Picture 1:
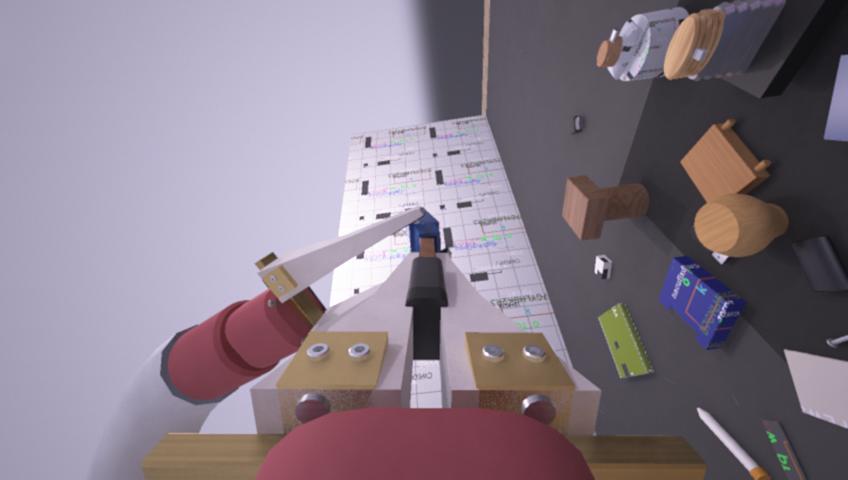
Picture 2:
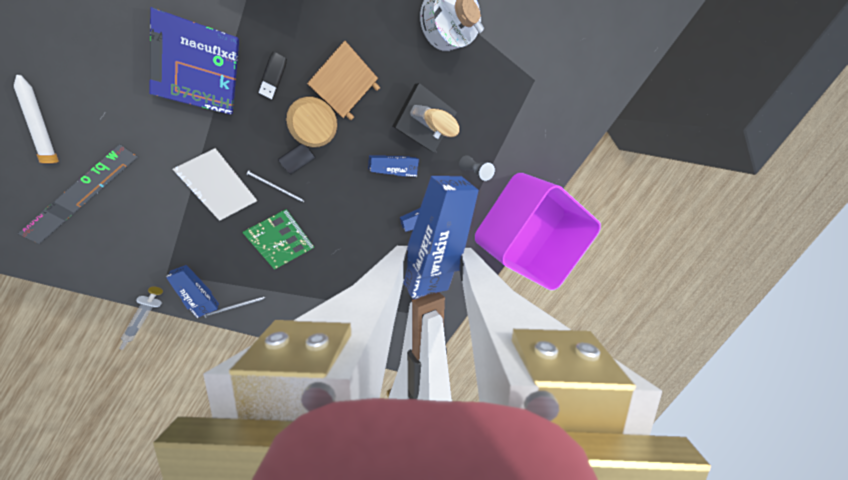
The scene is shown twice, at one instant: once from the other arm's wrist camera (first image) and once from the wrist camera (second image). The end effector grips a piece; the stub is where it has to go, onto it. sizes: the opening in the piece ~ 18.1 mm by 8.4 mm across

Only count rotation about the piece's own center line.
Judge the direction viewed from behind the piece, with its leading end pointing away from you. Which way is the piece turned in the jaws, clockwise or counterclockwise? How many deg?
counterclockwise, 30°
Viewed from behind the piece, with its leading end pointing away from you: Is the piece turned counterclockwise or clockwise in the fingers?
counterclockwise
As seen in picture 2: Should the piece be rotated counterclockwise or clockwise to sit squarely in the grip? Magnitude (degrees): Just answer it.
clockwise, 30°
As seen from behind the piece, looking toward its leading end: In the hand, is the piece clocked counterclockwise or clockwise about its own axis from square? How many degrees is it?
counterclockwise, 30°
